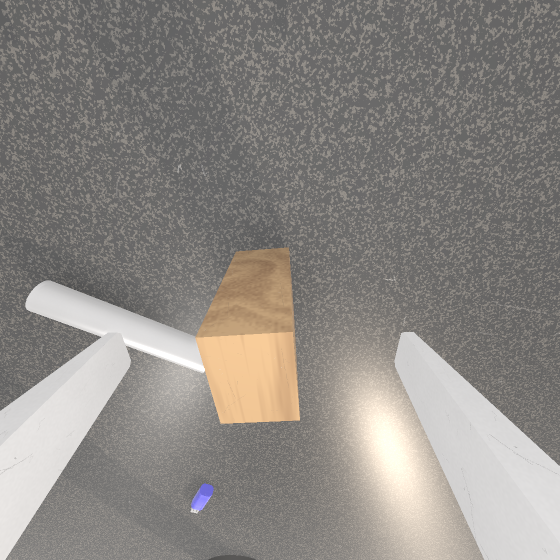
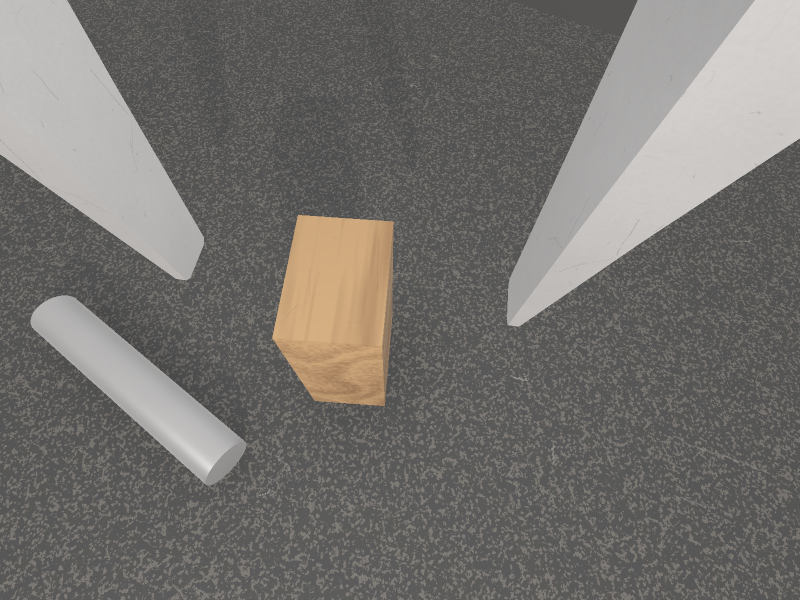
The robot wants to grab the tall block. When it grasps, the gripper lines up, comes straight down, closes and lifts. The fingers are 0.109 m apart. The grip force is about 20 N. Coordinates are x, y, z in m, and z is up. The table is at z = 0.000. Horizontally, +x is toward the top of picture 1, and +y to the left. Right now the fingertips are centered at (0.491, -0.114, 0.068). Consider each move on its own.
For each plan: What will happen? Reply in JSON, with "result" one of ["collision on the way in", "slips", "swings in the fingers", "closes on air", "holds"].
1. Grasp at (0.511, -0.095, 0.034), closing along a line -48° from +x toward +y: {"result": "slips"}
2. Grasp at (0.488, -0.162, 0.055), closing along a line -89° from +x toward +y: {"result": "collision on the way in"}
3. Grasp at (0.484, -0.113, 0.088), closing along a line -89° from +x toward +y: {"result": "closes on air"}
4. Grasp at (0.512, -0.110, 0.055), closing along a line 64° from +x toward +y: {"result": "slips"}
